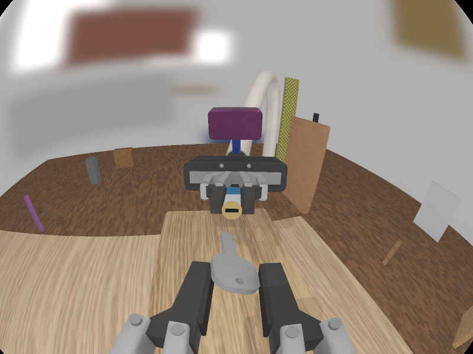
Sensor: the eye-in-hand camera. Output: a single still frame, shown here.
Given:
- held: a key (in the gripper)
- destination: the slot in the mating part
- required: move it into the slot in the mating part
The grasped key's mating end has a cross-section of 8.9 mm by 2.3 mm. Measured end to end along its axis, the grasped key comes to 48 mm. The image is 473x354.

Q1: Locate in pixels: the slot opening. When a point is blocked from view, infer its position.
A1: (231, 210)

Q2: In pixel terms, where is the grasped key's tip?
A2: (226, 233)

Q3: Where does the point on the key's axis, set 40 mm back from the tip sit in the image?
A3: (236, 278)

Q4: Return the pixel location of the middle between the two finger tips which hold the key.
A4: (236, 271)

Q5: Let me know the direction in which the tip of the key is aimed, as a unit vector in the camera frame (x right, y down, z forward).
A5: [-0.15, -0.27, 0.95]

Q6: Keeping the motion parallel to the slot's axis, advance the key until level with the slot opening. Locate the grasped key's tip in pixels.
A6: (228, 218)

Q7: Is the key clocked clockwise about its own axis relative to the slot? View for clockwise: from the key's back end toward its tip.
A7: Yes

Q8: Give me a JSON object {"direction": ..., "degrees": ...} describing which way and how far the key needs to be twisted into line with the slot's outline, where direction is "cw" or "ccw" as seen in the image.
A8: {"direction": "ccw", "degrees": 24}

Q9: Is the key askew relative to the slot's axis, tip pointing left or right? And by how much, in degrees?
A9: Left, 10 degrees

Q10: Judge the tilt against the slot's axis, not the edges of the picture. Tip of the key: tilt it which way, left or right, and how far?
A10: 10° to the right

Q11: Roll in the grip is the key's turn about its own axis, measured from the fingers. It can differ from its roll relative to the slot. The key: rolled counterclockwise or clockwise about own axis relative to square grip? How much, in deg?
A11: Clockwise, 24 degrees

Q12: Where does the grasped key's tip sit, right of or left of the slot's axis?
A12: Left

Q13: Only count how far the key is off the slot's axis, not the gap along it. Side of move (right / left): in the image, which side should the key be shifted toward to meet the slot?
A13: Right

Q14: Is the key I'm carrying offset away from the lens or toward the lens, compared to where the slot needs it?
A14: It's offset away from the lens.
